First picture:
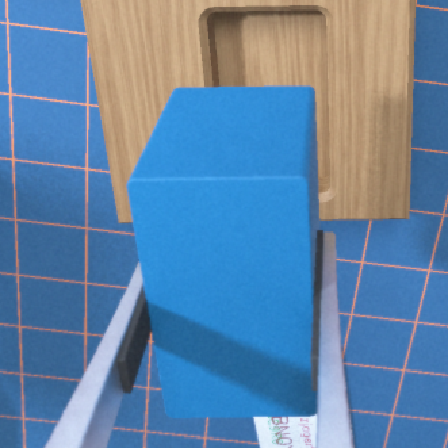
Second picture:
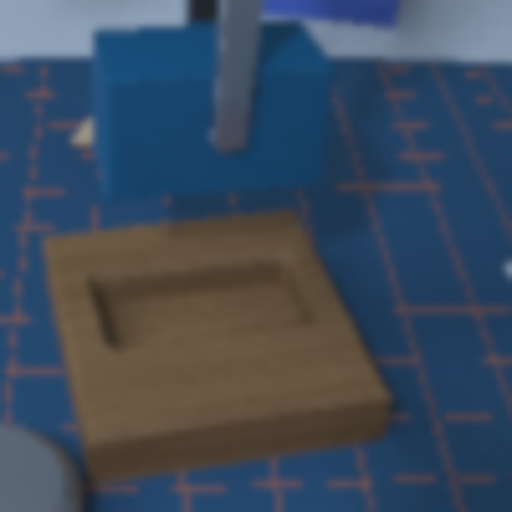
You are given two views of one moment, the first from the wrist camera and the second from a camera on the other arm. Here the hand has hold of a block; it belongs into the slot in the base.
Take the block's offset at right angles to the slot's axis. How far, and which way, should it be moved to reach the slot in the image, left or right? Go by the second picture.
1 mm right
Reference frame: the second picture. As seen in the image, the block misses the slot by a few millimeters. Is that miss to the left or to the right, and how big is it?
To the left, 1 mm
